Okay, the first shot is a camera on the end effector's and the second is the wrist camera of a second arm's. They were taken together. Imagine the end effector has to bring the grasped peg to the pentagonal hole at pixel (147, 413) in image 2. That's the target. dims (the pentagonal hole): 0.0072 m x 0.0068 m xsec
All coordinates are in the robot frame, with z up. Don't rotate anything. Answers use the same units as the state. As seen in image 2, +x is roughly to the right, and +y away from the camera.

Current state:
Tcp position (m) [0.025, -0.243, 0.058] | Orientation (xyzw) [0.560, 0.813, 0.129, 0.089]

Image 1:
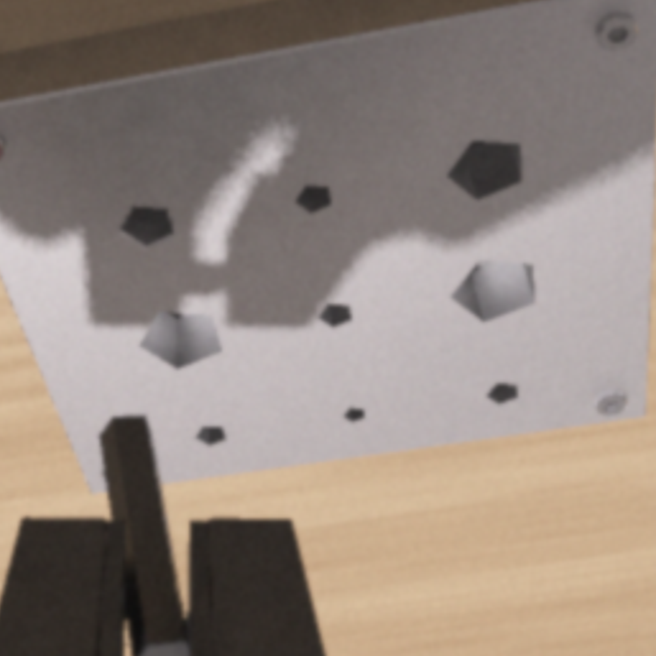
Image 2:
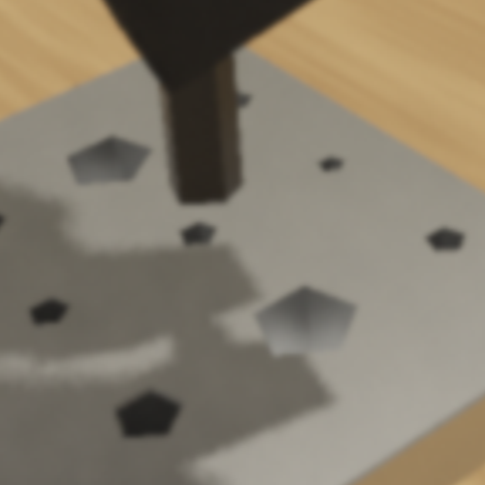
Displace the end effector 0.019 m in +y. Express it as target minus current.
[0.000, 0.019, 0.000]
